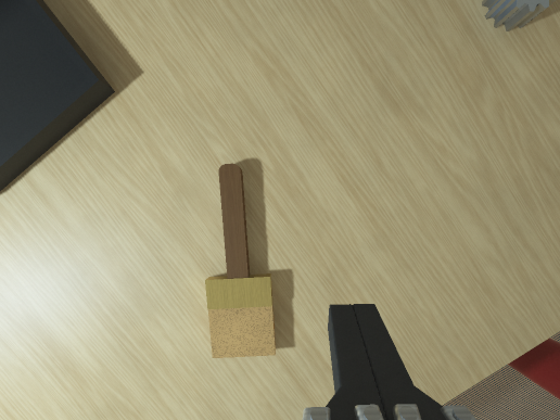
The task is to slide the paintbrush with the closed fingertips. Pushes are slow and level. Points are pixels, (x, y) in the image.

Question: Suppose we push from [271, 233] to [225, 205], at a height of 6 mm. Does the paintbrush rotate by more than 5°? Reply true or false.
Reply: true
